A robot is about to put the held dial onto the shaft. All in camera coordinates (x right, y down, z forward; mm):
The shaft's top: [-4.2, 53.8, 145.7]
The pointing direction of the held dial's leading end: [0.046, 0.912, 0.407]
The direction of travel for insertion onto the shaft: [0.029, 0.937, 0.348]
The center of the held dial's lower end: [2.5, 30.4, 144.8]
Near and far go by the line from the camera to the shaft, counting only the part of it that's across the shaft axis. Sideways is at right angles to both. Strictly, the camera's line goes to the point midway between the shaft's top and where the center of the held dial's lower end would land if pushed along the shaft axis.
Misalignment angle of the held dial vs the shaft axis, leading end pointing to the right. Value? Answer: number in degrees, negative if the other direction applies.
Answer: 1
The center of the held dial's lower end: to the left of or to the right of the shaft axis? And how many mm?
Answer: 8 mm right
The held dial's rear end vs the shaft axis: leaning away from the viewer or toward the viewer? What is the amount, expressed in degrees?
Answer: 4° toward
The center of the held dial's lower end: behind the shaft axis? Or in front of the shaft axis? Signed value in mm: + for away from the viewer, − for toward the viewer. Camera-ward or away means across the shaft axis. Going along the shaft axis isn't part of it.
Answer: 7
